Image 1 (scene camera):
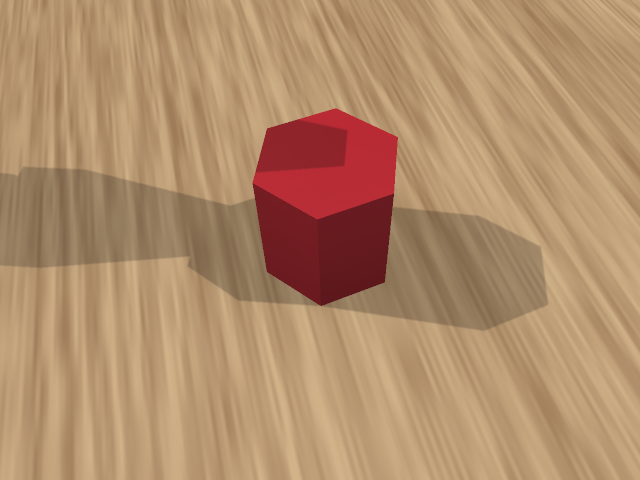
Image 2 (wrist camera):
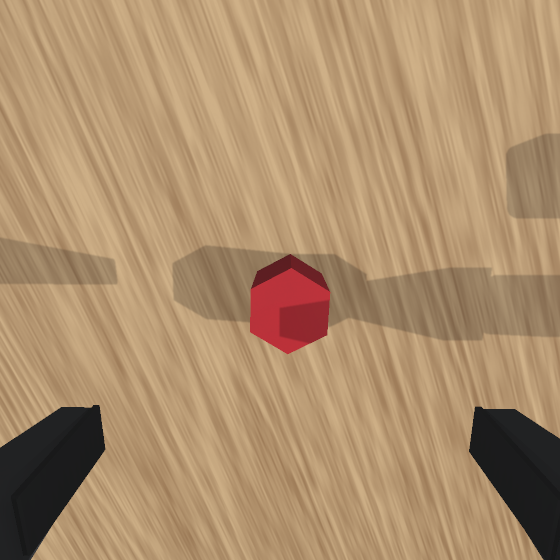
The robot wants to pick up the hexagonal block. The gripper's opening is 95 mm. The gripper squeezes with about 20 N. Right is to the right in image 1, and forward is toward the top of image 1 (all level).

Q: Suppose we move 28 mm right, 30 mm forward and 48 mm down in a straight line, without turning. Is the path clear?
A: Yes
